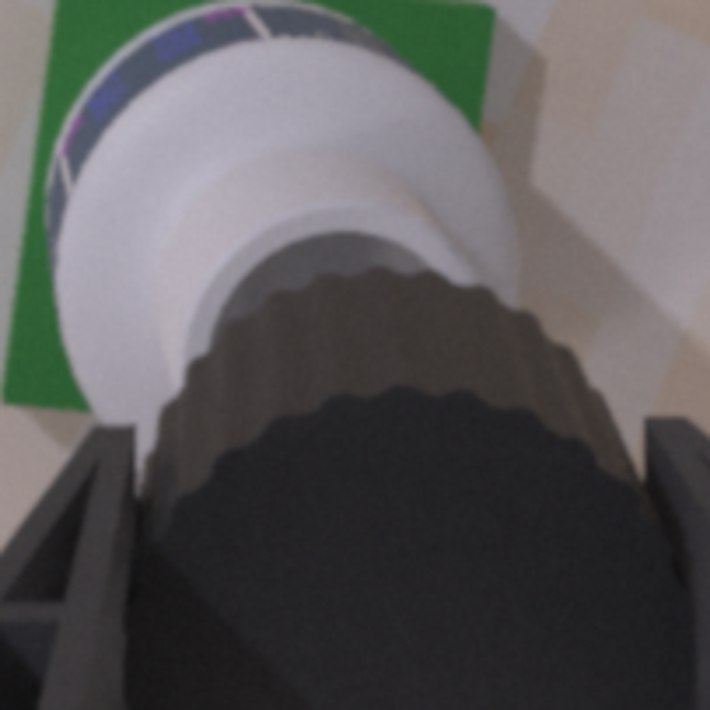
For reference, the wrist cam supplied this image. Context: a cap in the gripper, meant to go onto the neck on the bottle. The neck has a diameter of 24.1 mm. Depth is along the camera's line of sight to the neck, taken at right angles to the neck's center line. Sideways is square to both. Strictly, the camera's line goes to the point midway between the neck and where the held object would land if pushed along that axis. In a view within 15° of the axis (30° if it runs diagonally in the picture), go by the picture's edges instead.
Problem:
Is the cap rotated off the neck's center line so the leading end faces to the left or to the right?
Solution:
Right
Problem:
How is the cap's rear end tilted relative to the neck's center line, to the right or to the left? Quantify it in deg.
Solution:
8° left
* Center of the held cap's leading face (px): (385, 510)
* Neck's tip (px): (339, 364)
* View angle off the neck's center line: 22°
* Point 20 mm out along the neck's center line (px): (396, 472)
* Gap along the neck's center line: 25.0 mm
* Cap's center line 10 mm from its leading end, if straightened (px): (421, 583)
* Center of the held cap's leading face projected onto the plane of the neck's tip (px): (314, 368)
